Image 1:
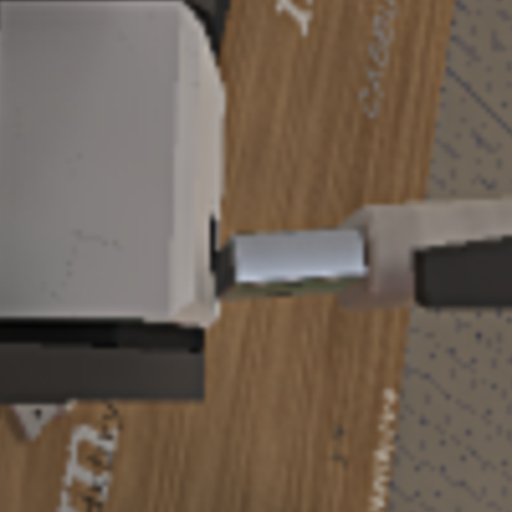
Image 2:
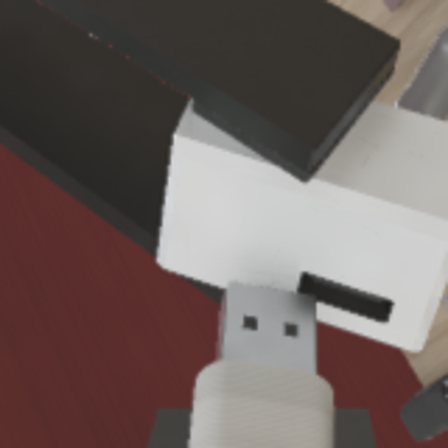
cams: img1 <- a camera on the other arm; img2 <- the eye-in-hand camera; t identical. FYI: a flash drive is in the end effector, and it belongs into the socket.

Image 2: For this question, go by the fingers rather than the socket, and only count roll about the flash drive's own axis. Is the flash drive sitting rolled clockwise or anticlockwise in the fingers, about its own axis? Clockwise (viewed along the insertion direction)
clockwise

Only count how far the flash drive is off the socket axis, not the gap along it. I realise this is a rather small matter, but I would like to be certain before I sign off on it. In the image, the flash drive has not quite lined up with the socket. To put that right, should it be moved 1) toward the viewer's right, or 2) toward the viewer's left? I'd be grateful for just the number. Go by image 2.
1

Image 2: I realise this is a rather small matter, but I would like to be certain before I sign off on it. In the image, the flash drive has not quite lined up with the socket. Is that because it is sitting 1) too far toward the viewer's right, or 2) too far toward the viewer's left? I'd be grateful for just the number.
2

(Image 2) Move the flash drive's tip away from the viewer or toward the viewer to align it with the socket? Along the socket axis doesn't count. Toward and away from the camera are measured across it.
toward

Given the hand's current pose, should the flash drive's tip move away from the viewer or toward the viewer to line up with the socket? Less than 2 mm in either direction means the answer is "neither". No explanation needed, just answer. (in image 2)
toward

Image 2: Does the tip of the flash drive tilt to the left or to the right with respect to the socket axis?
left

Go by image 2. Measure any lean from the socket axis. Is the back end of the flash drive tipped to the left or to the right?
right
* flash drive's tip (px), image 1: (223, 269)
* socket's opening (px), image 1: (213, 245)
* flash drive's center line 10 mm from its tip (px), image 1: (330, 261)
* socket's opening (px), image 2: (344, 297)
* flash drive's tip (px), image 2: (268, 298)
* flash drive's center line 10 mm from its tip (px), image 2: (265, 370)
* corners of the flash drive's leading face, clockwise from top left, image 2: (228, 279), (316, 294), (308, 317), (220, 302)
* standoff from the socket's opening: 2 mm
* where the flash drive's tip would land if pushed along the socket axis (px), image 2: (271, 287)
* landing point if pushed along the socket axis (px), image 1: (206, 269)
